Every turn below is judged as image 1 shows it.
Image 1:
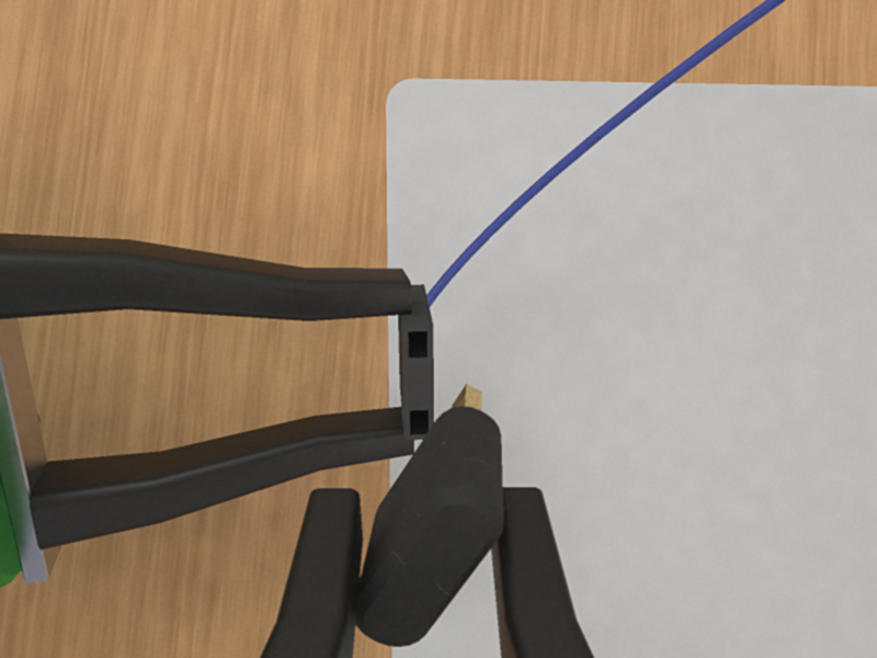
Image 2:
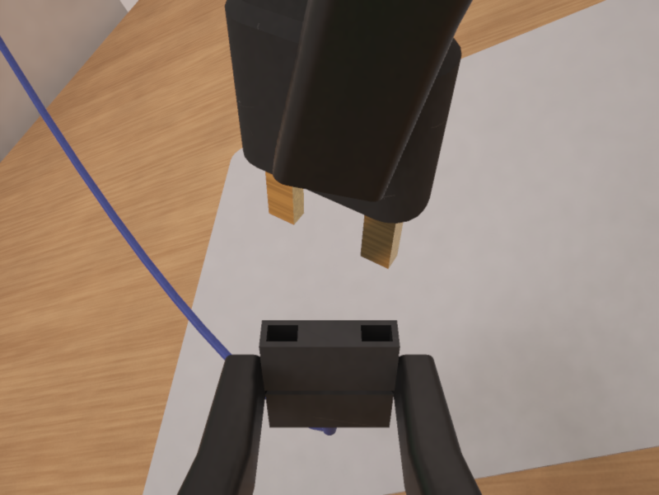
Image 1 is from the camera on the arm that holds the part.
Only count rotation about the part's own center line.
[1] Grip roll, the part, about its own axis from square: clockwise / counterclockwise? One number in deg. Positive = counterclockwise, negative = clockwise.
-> -29.9
